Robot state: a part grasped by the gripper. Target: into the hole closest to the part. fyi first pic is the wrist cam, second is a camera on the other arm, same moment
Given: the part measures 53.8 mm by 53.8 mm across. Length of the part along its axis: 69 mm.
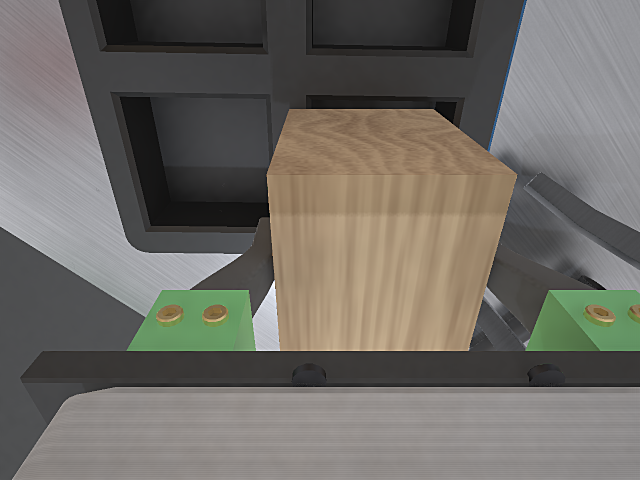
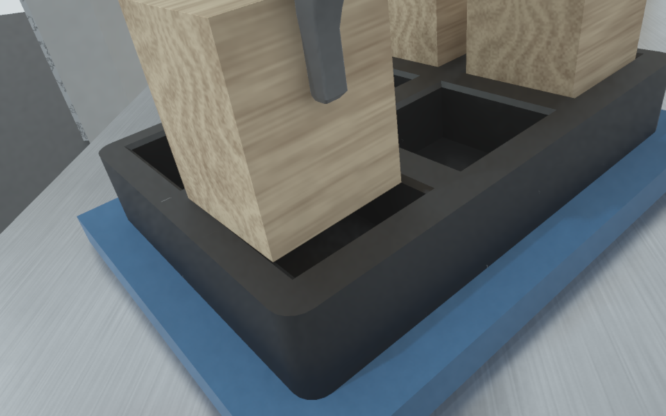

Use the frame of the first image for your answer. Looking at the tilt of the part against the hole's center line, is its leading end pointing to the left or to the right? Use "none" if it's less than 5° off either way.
none
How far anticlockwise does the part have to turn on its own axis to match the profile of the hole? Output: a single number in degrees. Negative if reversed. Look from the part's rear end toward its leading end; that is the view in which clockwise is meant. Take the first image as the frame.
-1
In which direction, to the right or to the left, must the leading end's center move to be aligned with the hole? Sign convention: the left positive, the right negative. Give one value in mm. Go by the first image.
-8.6
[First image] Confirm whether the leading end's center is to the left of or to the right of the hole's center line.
left
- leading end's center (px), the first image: (357, 177)
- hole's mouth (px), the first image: (378, 172)
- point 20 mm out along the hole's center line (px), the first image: (385, 191)
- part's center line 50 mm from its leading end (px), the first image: (372, 238)
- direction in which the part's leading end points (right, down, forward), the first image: [0.00, -0.50, 0.86]
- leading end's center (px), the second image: (291, 190)
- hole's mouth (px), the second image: (311, 196)
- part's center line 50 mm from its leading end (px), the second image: (261, 49)
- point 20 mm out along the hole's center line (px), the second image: (301, 144)
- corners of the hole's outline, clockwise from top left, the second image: (203, 203), (323, 142), (426, 188), (294, 272)
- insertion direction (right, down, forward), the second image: [0.14, 0.82, 0.56]
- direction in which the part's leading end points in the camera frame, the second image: [0.14, 0.82, 0.56]
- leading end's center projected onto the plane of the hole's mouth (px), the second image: (291, 190)
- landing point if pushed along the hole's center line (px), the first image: (357, 177)
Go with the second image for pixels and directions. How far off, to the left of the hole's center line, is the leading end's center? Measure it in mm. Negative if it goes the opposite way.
6.2
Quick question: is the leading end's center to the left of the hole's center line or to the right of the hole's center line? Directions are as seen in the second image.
left
